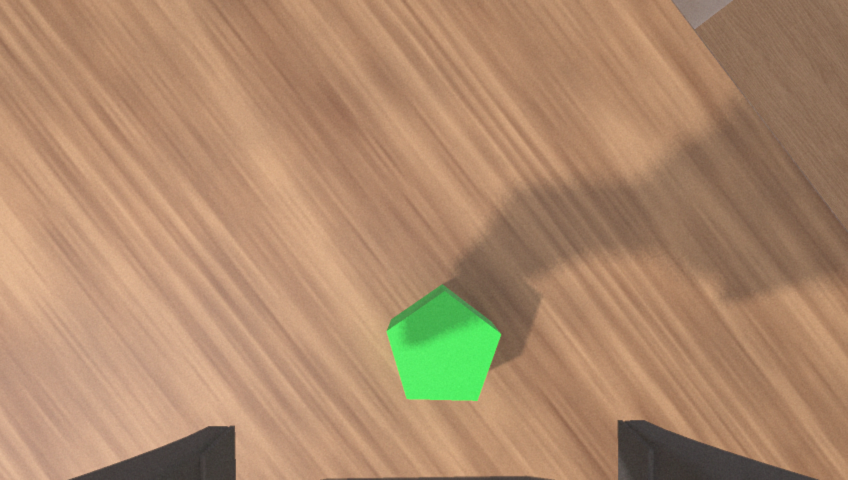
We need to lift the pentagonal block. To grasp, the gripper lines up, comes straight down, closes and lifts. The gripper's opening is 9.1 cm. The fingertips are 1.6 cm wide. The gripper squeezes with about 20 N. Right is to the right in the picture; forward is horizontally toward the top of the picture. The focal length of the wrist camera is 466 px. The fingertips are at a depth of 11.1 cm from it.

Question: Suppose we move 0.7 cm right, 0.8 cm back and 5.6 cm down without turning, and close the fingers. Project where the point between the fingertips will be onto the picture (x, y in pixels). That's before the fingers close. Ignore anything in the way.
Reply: (446, 404)

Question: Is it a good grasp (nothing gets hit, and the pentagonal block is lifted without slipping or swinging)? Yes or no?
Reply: Yes

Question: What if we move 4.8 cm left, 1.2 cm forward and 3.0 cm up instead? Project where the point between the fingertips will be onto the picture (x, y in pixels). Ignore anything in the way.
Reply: (151, 472)

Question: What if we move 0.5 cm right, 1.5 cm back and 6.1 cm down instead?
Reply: (438, 418)

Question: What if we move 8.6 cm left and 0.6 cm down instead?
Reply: (85, 445)

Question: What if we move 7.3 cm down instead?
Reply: (425, 368)

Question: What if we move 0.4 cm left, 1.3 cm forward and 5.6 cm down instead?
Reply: (413, 346)

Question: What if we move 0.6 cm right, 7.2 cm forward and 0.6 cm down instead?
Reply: (452, 157)
